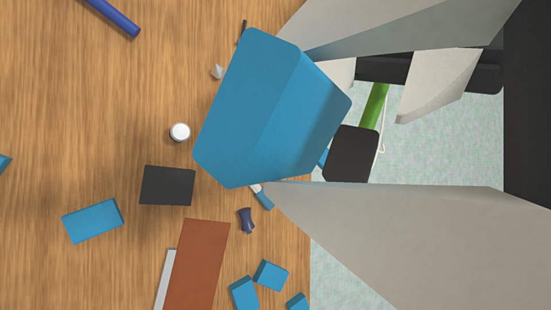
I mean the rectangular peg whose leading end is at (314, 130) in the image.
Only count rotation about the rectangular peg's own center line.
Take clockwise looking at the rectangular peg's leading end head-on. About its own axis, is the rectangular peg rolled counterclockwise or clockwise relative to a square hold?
counterclockwise
